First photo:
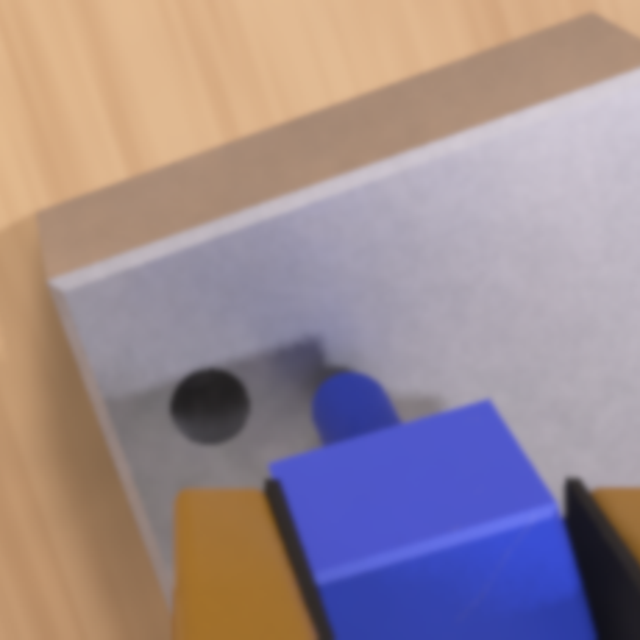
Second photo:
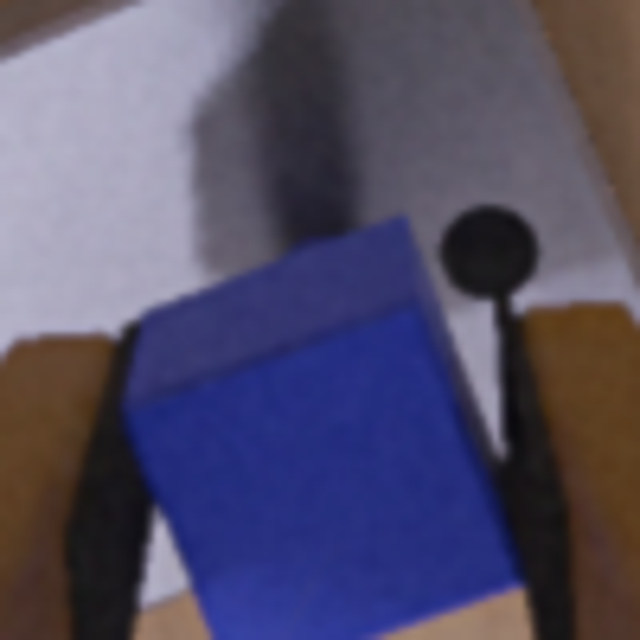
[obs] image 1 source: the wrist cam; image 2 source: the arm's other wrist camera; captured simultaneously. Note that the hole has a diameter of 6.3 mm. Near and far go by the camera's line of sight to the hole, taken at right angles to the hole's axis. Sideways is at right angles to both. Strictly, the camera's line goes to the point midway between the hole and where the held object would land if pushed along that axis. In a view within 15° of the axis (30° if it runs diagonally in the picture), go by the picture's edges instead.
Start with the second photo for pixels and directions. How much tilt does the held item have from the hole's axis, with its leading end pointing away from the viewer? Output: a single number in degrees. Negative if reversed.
1
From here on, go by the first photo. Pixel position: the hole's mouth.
[210, 406]
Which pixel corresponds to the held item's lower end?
[349, 408]
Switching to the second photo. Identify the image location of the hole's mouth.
[489, 253]
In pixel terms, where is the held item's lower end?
[323, 282]
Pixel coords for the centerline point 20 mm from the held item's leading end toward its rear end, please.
[323, 375]
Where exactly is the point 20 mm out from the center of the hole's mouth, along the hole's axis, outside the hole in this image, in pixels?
[507, 348]
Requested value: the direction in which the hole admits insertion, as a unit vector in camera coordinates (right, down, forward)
[0.04, -0.17, 0.99]
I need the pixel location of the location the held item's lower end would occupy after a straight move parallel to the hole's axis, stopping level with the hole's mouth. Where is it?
[323, 272]
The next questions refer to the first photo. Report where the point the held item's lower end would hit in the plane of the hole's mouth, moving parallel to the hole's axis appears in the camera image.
[344, 398]
